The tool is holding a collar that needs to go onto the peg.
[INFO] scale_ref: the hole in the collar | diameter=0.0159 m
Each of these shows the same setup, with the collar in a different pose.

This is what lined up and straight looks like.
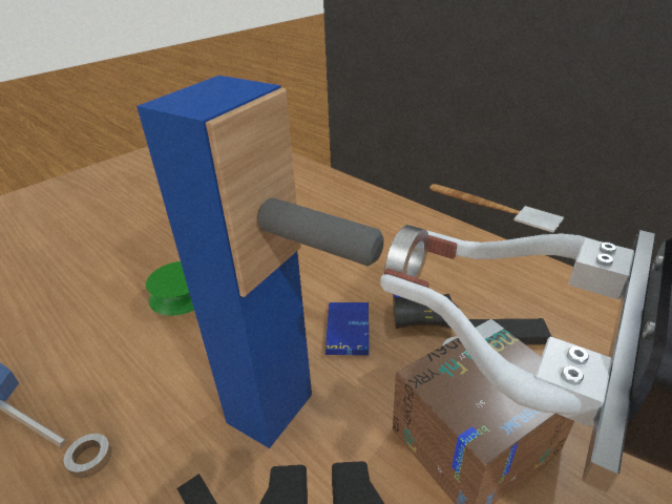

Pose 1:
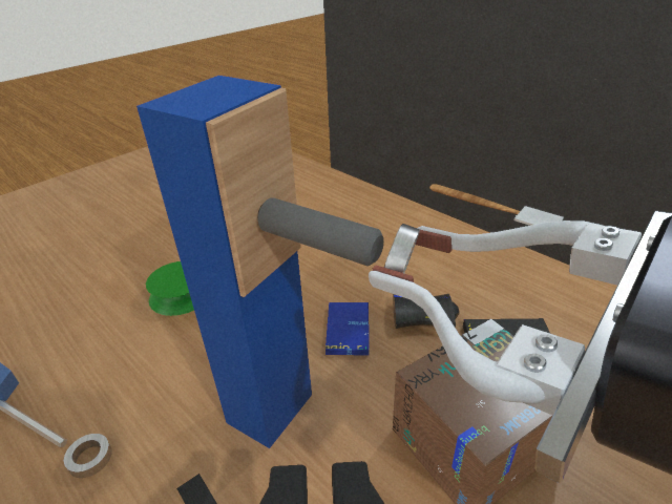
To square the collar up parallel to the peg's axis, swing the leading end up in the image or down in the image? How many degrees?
Down, 3 degrees

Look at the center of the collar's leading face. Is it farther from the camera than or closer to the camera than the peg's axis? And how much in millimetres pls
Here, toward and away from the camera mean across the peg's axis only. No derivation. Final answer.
Closer, 0.1 mm

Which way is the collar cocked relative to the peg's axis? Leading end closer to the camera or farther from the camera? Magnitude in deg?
Closer, 16 degrees

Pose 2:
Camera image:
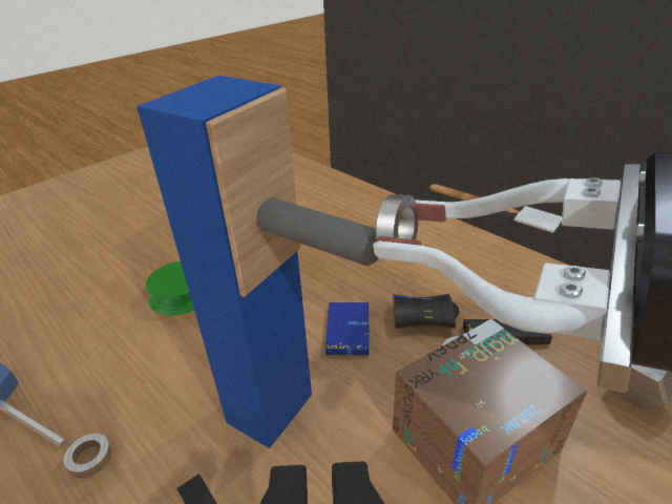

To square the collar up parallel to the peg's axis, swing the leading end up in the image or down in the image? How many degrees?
Up, 10 degrees

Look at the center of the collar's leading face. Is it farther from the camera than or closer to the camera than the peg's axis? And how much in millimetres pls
Closer, 0.9 mm

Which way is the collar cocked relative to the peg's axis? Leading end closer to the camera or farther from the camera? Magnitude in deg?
Farther, 3 degrees

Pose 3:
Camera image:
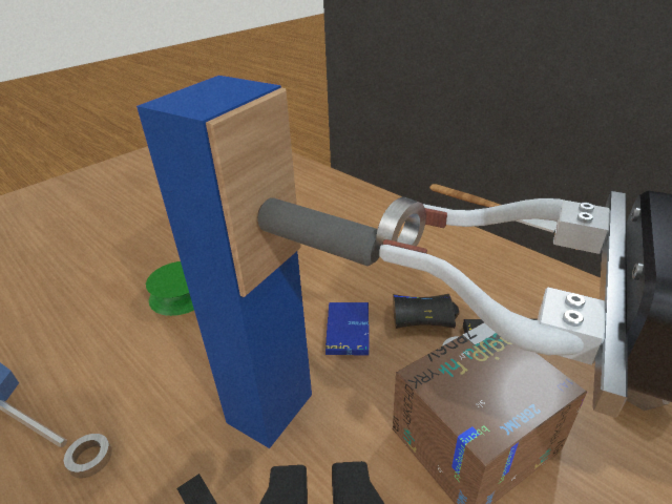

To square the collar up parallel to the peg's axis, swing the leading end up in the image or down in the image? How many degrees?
Down, 5 degrees

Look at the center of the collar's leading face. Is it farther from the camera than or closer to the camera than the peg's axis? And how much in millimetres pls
Farther, 5.0 mm

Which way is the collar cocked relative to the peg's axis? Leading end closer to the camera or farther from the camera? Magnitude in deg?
Farther, 7 degrees

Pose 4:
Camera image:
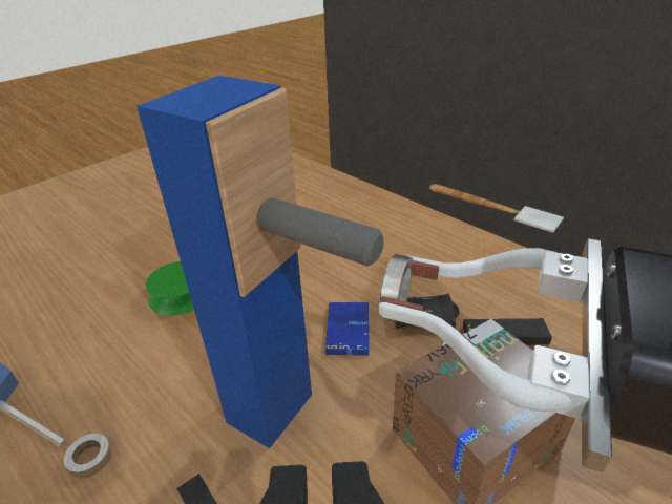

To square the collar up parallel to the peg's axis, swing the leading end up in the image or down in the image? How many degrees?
Up, 6 degrees

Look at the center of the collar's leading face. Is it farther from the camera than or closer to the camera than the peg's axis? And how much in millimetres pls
Farther, 17.1 mm

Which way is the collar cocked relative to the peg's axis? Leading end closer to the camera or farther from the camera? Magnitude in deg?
Closer, 7 degrees

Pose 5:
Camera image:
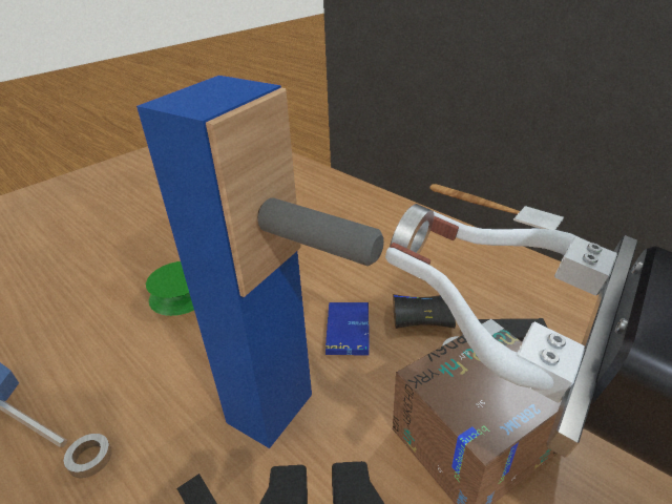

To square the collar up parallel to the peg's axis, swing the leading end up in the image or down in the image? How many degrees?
Down, 8 degrees

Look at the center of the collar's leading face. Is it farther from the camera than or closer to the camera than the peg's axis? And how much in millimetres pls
Farther, 12.5 mm

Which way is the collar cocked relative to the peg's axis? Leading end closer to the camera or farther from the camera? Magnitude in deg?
Closer, 3 degrees

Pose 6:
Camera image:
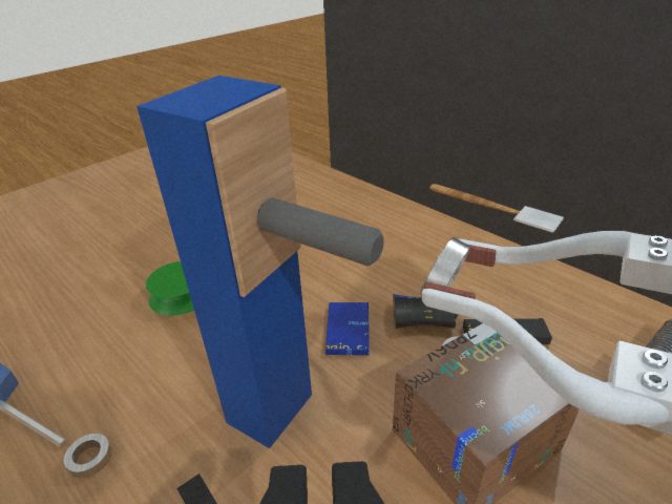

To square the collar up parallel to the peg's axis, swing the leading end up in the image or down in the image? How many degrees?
Down, 11 degrees

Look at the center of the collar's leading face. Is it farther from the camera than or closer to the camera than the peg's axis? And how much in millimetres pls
Closer, 3.0 mm

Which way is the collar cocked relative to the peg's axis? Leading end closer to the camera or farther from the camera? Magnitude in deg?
Closer, 9 degrees
